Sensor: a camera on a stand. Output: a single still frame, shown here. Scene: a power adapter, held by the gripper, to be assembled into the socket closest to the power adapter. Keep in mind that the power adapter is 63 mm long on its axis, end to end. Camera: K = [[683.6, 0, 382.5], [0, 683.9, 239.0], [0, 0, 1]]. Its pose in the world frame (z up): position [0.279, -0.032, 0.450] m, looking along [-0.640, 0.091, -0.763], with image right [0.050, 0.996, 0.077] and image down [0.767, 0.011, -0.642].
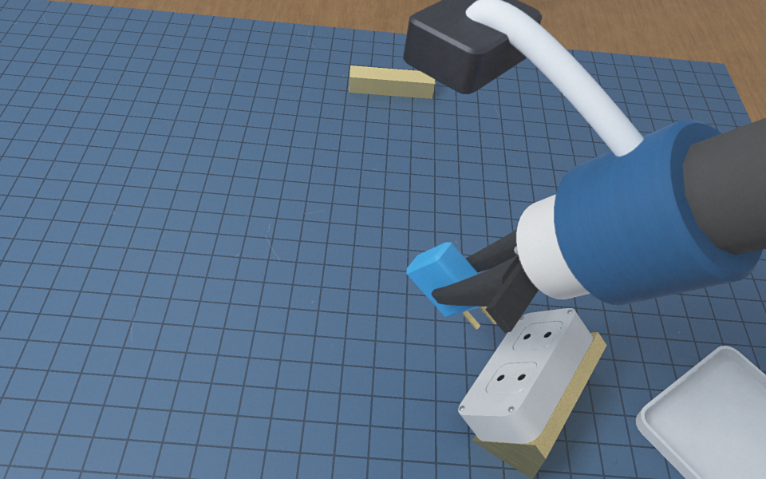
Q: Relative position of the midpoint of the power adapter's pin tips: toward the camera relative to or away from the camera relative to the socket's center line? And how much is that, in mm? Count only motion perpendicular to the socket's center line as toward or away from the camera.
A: 1 mm away
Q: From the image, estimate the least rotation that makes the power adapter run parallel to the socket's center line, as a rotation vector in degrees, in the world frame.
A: [-6, 4, -1]
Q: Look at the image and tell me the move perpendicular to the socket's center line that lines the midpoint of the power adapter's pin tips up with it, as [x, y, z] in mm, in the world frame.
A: [4.0, -6.2, -3.0]
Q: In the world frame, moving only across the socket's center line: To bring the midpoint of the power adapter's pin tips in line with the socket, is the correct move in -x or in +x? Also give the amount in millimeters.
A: 4 mm +x
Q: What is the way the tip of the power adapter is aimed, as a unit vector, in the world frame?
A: [0.49, 0.68, -0.55]
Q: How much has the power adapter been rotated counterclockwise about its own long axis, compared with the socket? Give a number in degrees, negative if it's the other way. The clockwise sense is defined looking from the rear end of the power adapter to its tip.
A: 0
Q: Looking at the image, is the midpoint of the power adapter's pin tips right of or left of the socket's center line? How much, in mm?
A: 8 mm right
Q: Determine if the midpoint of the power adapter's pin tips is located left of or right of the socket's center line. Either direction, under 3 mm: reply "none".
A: right
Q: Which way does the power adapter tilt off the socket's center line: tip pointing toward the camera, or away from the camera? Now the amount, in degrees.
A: 5 deg toward
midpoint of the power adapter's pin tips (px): (487, 324)
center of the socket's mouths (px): (510, 377)
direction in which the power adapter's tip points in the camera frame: [0.66, 0.74, 0.17]
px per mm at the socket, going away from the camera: 0.8
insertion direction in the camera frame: [0.58, 0.77, 0.26]
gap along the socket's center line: 41 mm
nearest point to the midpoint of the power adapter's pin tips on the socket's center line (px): (478, 332)
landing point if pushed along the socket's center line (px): (519, 370)
